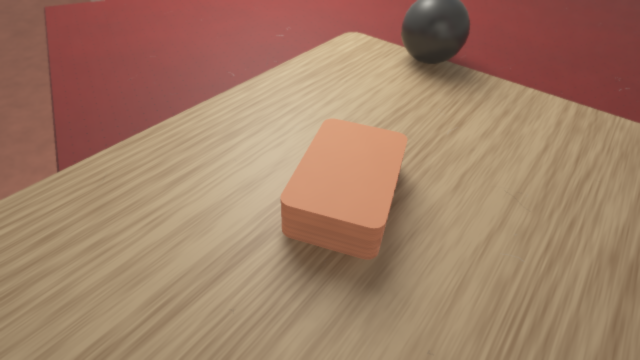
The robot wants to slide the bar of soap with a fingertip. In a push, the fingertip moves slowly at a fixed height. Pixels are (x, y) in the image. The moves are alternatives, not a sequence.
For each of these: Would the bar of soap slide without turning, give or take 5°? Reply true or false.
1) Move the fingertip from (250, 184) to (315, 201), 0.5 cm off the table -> false
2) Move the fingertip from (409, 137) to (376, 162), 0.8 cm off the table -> true
